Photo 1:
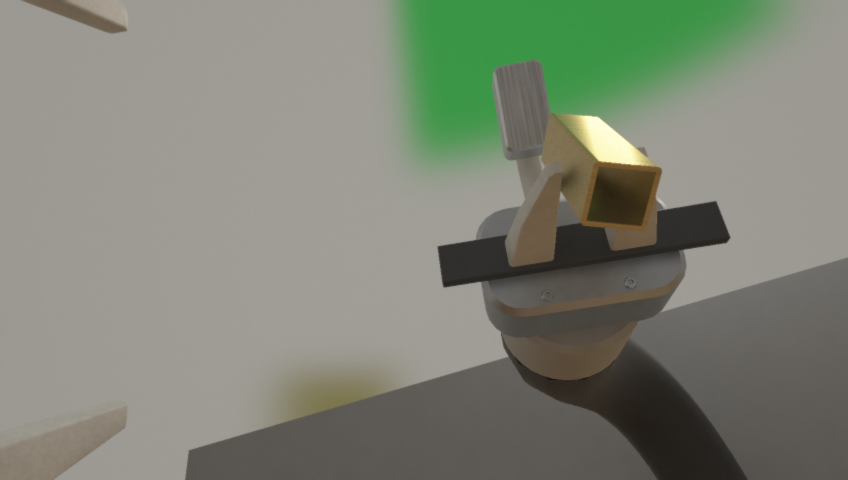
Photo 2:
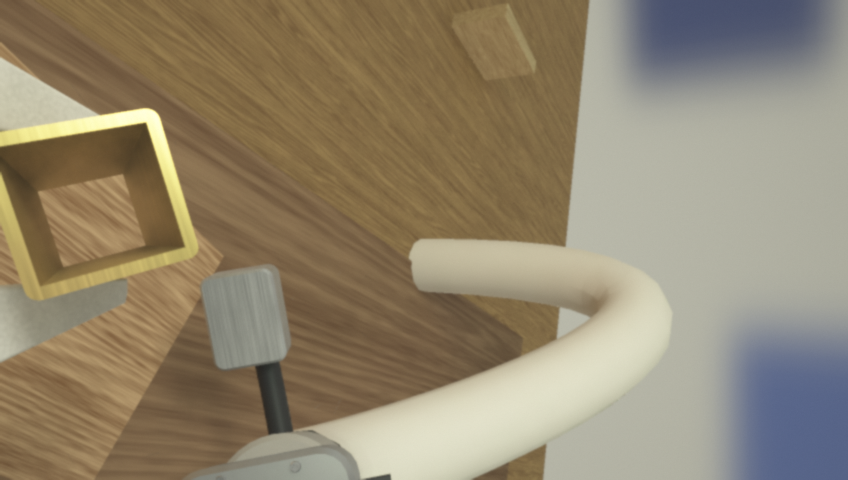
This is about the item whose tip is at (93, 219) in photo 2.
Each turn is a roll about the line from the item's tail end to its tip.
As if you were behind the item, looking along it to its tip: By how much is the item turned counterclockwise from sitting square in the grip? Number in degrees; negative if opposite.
16.1
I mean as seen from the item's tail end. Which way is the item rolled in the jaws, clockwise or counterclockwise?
Counterclockwise
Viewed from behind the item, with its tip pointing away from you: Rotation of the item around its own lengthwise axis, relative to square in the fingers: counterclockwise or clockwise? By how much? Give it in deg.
Counterclockwise, 16.1°
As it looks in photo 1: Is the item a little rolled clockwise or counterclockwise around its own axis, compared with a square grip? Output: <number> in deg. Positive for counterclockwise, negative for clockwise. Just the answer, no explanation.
-16.1
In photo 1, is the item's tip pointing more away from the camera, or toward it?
Toward
